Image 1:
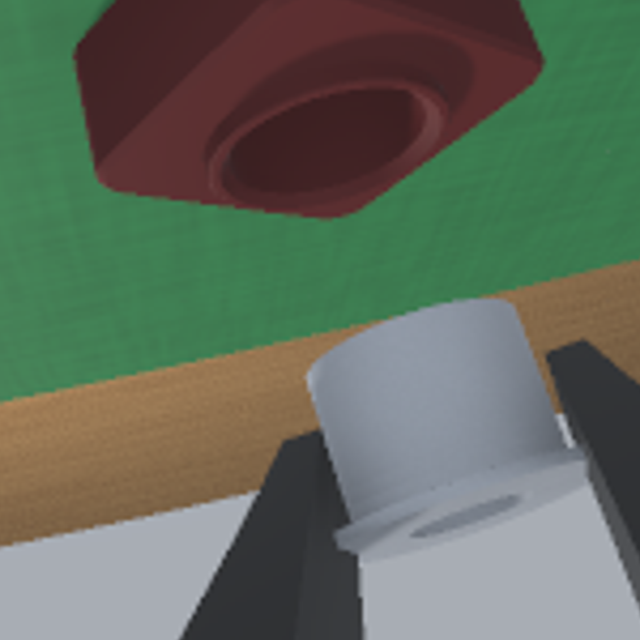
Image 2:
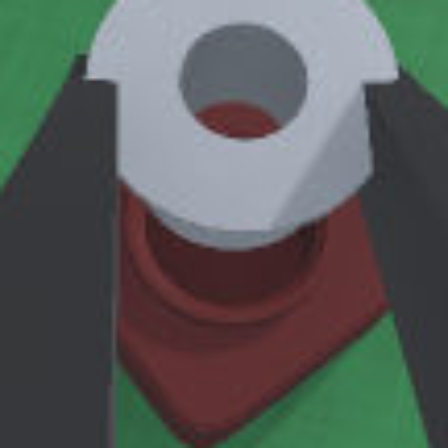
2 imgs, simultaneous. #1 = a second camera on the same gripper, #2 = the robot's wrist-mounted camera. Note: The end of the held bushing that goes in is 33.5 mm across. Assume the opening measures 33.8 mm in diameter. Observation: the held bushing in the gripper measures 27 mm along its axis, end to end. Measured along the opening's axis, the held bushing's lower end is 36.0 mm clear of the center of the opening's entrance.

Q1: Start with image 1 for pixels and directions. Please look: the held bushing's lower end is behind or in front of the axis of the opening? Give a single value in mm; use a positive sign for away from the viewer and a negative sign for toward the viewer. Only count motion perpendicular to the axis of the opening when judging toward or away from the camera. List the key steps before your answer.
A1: Image 1: leading end at (412, 348), opening at (332, 152)
Image 2: leading end at (233, 152), opening at (231, 220)
Let g be the gap along the axis, d the offset away from image 1's camera, and s the offset to the right in image 1
s ≈ 2.8 mm
In image 1 it looks 31.8 mm out along the axis: 0.89 g + 0.45 d = 31.8
In image 2 it looks 10.9 mm out along the axis: 0.34 g + 0.92 d - 0.19 s = 10.9
Solving: g = 36.2 mm, d = -1.0 mm
=> -1.0
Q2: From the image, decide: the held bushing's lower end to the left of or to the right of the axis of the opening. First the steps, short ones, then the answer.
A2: Leading end at (412, 348), opening at (332, 152)
Gap along the axis ≈ 36.0 mm
Pushed straight in, it lands at (347, 145)
Its miss has a component of 16.8 px to the right
Scale that way ≈ 6.1 px/mm
Offset = 16.8 / 6.1 = 2.8 mm
=> right
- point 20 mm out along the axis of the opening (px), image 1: (366, 261)
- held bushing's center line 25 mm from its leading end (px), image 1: (465, 502)
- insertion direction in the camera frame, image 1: [-0.27, -0.87, 0.40]
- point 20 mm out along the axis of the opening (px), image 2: (241, 184)
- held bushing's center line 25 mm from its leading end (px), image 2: (242, 86)
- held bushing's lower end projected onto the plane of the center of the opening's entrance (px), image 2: (217, 223)
